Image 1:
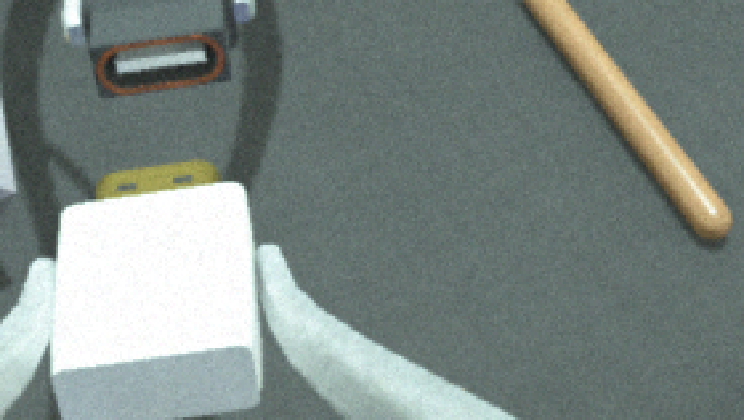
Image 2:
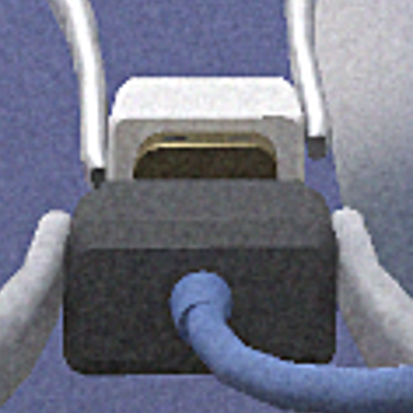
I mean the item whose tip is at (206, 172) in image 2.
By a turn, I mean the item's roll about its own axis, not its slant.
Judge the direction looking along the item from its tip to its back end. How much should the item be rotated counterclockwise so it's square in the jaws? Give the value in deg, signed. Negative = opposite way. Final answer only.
+8
